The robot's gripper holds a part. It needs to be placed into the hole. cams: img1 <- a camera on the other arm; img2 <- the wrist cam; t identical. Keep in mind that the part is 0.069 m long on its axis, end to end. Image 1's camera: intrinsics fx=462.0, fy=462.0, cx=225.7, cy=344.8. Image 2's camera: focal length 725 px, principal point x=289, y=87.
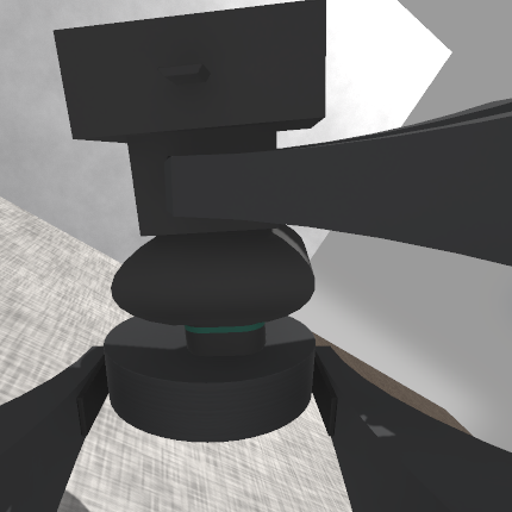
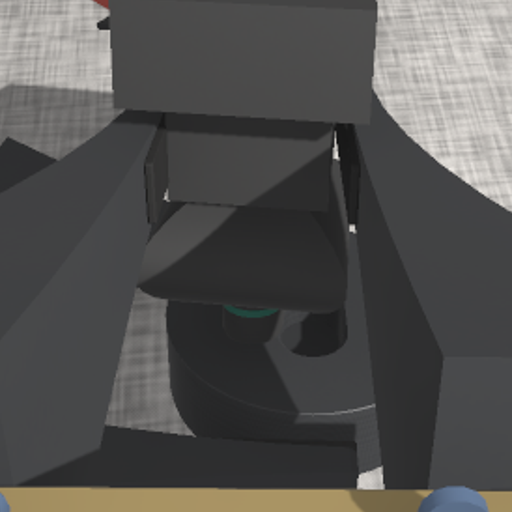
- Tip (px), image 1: x=226, y=347
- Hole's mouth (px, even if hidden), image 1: x=225, y=334
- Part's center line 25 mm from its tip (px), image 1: x=218, y=252
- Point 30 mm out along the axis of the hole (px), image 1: x=225, y=227
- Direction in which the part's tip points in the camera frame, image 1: [0.07, 0.92, 0.37]
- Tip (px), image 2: x=255, y=313
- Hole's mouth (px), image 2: x=311, y=316
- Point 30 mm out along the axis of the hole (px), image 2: x=315, y=189
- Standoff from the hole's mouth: 0.9 mm
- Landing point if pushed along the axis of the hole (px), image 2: x=255, y=316
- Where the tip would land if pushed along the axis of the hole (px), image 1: x=226, y=350

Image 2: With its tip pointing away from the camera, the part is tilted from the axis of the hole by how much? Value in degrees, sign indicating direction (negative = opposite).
-4

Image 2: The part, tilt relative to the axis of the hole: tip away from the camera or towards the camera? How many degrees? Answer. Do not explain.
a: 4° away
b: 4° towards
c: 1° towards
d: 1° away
b

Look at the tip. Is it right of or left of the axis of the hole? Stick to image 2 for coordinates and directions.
Left

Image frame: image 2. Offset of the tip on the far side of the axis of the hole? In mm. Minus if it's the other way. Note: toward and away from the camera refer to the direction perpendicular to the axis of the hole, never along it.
-0.2

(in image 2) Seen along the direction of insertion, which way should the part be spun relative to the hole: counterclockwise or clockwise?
It should be spun counterclockwise.

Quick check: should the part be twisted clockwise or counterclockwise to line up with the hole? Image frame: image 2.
counterclockwise

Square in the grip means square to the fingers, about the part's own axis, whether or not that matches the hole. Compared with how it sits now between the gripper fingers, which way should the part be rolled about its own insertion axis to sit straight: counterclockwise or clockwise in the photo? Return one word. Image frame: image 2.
counterclockwise

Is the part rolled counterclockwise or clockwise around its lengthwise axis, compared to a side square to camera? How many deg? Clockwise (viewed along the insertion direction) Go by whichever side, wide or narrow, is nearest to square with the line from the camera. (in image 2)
7° clockwise
